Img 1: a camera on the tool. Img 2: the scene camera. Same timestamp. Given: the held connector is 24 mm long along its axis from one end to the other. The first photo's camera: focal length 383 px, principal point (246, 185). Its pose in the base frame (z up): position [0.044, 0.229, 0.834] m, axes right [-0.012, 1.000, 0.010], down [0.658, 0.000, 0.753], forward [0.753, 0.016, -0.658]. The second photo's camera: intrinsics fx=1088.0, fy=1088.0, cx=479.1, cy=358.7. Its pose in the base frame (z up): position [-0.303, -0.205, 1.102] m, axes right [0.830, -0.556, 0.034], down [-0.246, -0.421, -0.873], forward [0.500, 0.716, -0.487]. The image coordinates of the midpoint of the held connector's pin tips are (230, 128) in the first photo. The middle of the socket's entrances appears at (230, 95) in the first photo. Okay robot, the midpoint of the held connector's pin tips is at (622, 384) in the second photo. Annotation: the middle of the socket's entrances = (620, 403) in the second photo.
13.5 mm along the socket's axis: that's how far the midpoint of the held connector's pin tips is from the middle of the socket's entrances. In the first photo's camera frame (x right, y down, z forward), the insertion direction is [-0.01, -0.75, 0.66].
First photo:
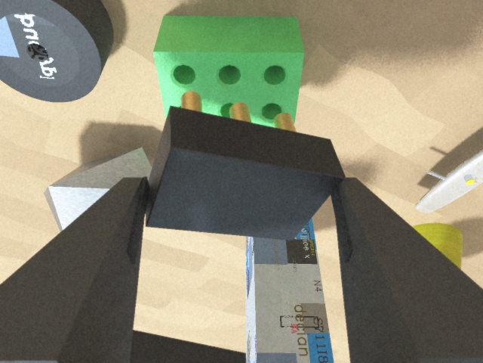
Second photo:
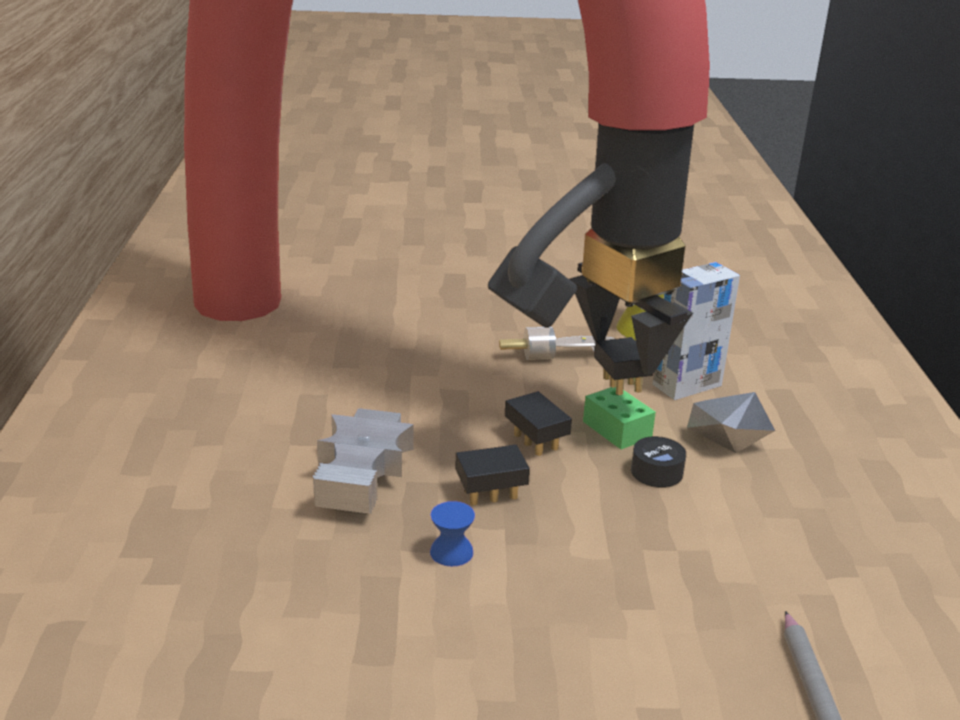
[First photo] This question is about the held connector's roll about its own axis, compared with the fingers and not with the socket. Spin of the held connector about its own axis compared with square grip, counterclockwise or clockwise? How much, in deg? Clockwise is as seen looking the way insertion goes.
clockwise, 20.6°
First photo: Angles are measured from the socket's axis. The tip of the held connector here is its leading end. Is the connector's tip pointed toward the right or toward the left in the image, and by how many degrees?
Toward the left, 7.4°
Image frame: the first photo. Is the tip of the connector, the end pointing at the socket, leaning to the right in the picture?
No
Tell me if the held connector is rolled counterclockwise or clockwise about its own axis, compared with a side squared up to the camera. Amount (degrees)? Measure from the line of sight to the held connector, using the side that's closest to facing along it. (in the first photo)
clockwise, 26.7°
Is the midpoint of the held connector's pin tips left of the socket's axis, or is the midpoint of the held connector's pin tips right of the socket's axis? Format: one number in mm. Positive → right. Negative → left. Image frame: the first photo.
0.5
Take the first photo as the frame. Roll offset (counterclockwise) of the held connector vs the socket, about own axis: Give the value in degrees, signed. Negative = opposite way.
-20.5
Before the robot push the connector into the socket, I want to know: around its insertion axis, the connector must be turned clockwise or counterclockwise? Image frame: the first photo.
Counterclockwise
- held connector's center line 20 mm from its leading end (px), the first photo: (240, 188)
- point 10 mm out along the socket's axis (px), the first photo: (229, 118)
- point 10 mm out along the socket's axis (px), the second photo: (621, 390)
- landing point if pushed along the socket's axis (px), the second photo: (620, 403)
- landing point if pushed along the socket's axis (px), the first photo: (231, 96)
